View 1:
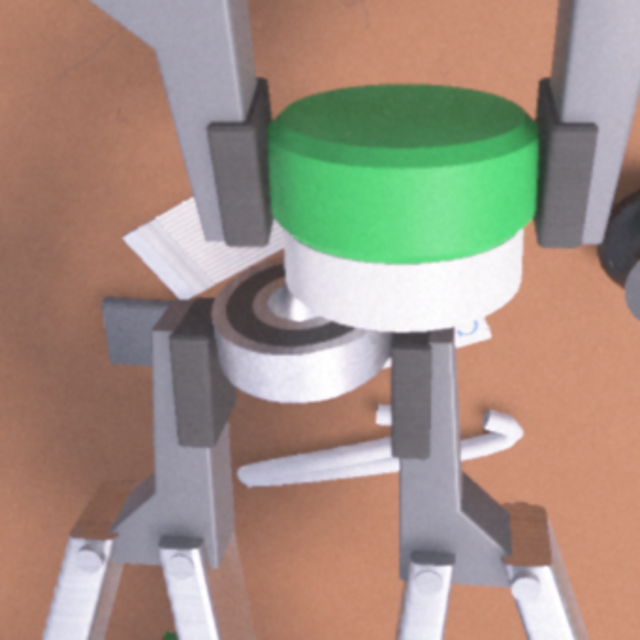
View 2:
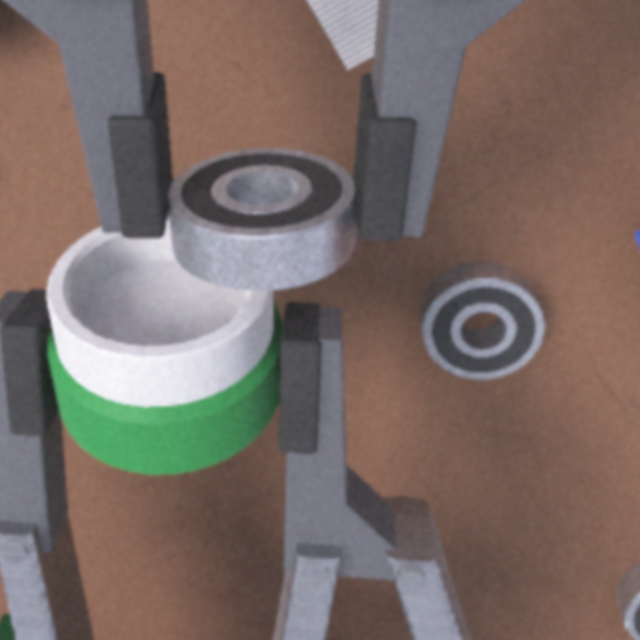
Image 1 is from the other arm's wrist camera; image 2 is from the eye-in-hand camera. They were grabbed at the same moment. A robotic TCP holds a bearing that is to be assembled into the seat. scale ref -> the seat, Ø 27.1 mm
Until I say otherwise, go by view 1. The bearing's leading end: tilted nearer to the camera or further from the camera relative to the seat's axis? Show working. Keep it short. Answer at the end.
Leading end at (302,299)
10 mm back along its center line: (309,353)
If it were straight, that would be at (305,358)
The difference has a component of 4.0 px further from the camera
At about 3.47 px/mm, that's 4.0 / 3.47 = 1.2 mm
Its rear end leans asin(1.2 / 10) = 7° that way, so its leading end points nearer to the camera
Answer: nearer

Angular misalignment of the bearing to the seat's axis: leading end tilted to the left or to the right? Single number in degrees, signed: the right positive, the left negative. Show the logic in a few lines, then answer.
Leading end at (302,299)
10 mm back along its center line: (309,353)
If it were straight, that would be at (305,358)
The difference has a component of 3.3 px to the right
At about 6.56 px/mm, that's 3.3 / 6.56 = 0.5 mm
Its rear end leans asin(0.5 / 10) = 3° that way, so its leading end points to the left
Answer: -3

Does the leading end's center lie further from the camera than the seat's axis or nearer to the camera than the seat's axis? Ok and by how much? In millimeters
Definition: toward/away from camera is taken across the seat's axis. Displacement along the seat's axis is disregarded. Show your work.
View 1: leading end at (302,299), seat at (403,273)
View 2: leading end at (263,237), seat at (161,275)
Let g be the gap along the axis, d the offset away from view 1's camera, and s the offset to the right in view 1
s ≈ -14.8 mm
In view 1 it looks 3.8 mm out along the axis: 0.9 g - 0.44 d - 0.03 s = 3.8
In view 2 it looks 3.8 mm out along the axis: 0.76 g + 0.61 d + 0.21 s = 3.8
Solving: g = 5.8 mm, d = 4.2 mm
Answer: 4.2 mm further
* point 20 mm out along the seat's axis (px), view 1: (403,393)
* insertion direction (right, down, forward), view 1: [0.00, -0.94, -0.33]
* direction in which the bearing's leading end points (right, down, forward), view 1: [-0.05, -0.90, -0.44]
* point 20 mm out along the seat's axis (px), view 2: (149,162)
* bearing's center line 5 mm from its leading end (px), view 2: (262,207)
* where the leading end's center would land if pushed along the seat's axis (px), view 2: (264,267)
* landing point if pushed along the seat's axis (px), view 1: (301,264)

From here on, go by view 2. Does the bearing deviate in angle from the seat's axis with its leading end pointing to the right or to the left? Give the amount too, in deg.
1° right

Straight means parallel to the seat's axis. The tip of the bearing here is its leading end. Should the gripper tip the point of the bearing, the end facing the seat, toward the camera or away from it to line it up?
Away from it

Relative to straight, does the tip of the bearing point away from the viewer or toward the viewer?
toward
